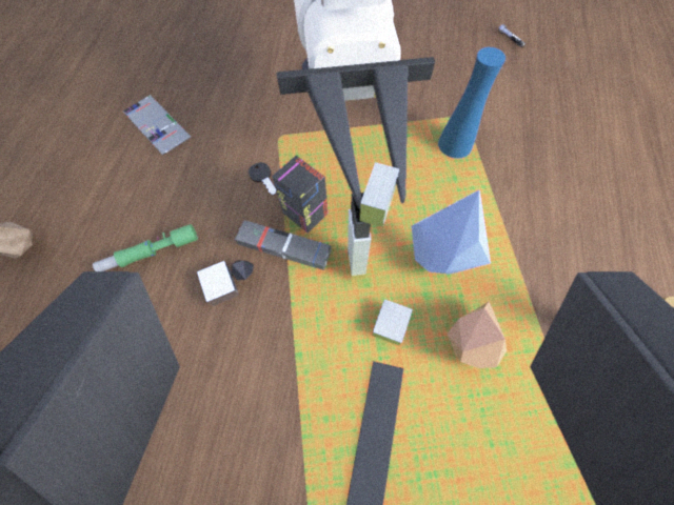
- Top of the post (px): [360, 207]
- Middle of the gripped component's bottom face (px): [377, 205]
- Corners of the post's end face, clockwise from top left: [351, 193], [365, 192], [371, 222], [356, 224]
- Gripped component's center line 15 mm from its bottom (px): [379, 193]
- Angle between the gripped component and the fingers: 93 deg
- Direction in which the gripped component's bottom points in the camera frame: [0.03, 0.34, 0.94]
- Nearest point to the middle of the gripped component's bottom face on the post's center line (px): [361, 206]
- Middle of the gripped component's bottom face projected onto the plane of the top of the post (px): [377, 206]
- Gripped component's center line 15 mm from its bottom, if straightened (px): [379, 192]

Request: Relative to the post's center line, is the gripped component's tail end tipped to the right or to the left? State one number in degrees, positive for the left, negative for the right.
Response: 1

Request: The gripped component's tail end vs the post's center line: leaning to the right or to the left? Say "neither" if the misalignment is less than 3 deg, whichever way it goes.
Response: neither

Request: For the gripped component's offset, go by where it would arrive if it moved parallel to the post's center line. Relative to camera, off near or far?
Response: Far

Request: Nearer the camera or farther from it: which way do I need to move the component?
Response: Nearer the camera.

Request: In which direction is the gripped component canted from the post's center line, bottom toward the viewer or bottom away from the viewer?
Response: Away

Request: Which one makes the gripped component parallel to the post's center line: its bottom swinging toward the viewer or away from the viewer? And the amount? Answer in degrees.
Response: Toward, 4 deg

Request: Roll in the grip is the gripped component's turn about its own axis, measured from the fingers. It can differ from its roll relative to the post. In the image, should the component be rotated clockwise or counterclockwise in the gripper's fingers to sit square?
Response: counterclockwise

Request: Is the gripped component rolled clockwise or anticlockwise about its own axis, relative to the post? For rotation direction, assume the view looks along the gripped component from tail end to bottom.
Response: Clockwise

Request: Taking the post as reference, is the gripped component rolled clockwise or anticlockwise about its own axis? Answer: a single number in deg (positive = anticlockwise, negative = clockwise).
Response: -26

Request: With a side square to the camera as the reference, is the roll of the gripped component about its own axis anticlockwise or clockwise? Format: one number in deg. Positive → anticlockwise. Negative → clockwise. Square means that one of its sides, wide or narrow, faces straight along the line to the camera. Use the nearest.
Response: -10

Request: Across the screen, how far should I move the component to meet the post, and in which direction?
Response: 10.6 mm to the left

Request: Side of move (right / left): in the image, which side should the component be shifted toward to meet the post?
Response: Left
